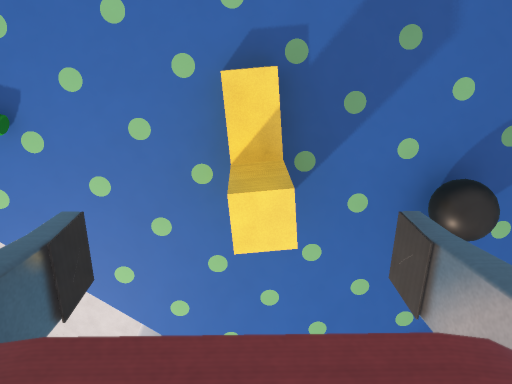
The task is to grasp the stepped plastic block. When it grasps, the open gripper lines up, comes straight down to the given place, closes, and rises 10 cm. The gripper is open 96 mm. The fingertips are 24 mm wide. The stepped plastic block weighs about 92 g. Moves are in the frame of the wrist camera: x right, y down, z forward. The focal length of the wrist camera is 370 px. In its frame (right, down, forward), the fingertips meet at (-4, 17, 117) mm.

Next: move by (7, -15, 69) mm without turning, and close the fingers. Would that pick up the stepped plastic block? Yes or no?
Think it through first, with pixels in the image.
Open fingertips: (165, 196) and (356, 197)
Their height above the table: 64 mm
Way in: clear.
The fingers overlap it by 5 mm from their tips.
Width at the pads: 34 mm
Once gripped, the pads press on it head-on.
Weight: about 92 g
Center of mass: (258, 175), 2 mm horizontally from the middle of where it's gripped
The pads can hold that.
Answer: Yes

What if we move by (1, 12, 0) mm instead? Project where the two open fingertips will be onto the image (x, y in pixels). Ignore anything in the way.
(92, 284) and (396, 281)

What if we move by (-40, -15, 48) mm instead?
(47, 196) and (264, 196)

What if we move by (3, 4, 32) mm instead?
(132, 245) and (372, 244)

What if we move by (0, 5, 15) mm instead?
(108, 253) and (377, 252)

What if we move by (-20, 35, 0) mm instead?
(24, 359) and (330, 355)

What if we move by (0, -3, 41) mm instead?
(133, 224) and (357, 224)

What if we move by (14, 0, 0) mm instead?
(135, 246) and (437, 245)
